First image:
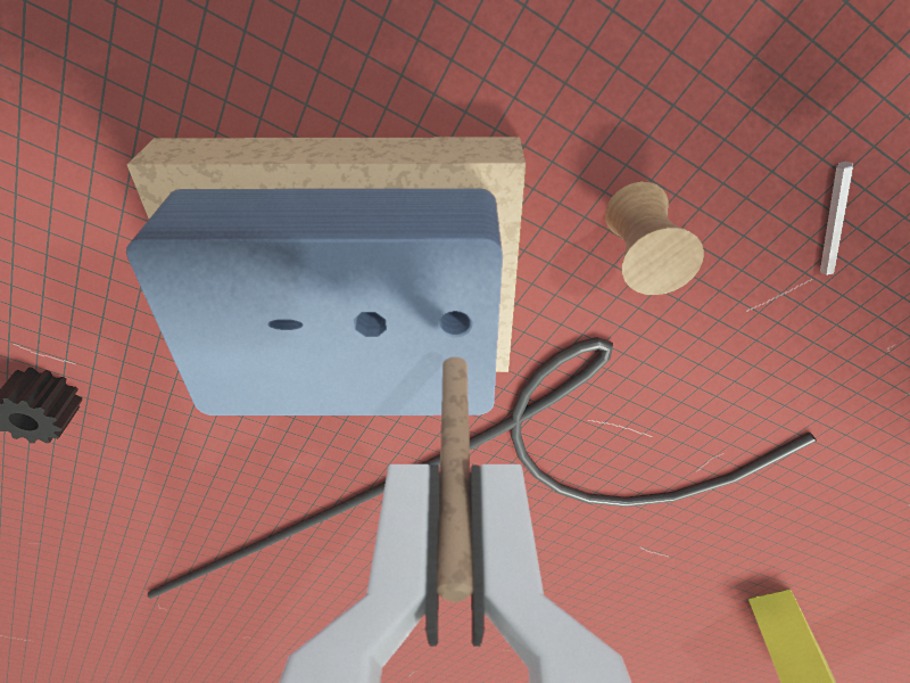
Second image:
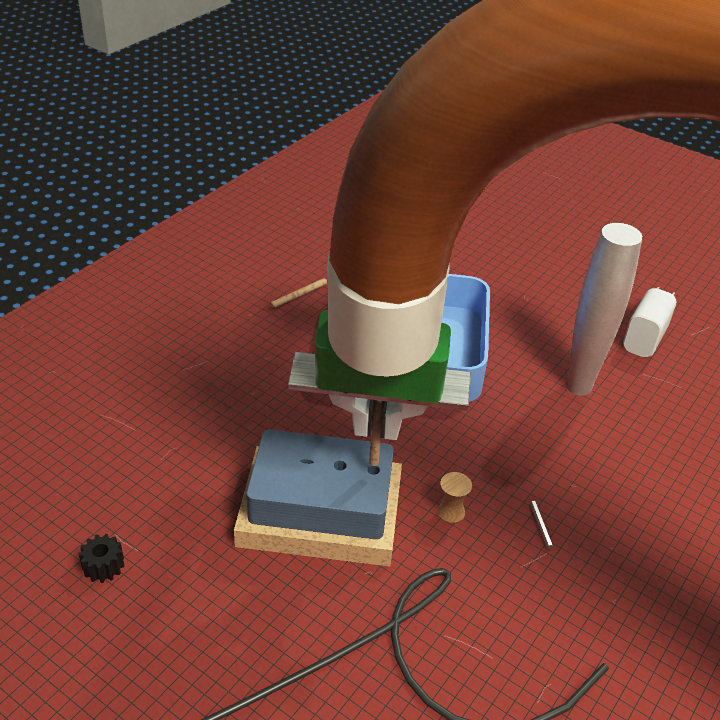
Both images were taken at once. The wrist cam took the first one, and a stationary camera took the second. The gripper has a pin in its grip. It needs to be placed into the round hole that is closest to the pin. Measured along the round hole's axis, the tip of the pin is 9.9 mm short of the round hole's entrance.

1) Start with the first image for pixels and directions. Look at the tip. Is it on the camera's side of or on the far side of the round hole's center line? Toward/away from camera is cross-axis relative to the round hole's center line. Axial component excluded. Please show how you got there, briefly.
The first image: tip at (455, 363), round hole at (455, 324)
The second image: tip at (373, 463), round hole at (373, 469)
Let g be the gap along the axis, d the offset away from the first image's camera, and s the offset to the right in the first image
s ≈ 0.0 mm
In the first image it looks 9.1 mm out along the axis: 0.64 g + 0.77 d = 9.1
In the second image it looks 3.8 mm out along the axis: 0.66 g - 0.75 d - 0.03 s = 3.8
Solving: g = 9.9 mm, d = 3.6 mm
Answer: far side
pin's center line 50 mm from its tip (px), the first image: (455, 569)
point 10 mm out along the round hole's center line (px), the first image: (455, 352)
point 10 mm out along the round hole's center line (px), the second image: (374, 458)
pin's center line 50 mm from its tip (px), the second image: (378, 403)
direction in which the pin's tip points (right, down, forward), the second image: [-0.05, 0.74, 0.67]
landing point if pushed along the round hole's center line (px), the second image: (372, 474)
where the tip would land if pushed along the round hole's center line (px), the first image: (455, 335)
